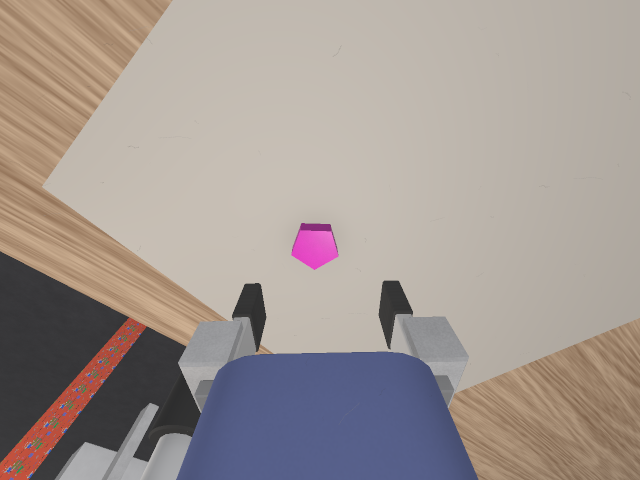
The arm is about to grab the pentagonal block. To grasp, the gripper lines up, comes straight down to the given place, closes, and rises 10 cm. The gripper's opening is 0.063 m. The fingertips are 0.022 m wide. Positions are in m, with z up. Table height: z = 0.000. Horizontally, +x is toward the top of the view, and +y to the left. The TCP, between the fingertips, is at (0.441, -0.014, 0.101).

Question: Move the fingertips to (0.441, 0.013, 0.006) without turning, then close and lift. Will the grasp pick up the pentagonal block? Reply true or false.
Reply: false

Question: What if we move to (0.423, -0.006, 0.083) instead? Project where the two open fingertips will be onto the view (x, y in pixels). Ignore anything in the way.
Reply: (260, 303) and (359, 301)

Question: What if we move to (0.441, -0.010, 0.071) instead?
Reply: (268, 269) and (365, 267)

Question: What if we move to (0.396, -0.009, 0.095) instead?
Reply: (265, 347) and (362, 345)

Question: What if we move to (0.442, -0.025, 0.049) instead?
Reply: (292, 250) and (380, 248)

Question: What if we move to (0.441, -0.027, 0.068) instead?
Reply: (293, 267) and (389, 265)

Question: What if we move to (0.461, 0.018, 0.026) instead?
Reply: (238, 213) and (320, 211)

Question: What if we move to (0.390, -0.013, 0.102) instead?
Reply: (271, 364) and (370, 362)

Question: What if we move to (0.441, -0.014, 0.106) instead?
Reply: (262, 308) and (382, 305)
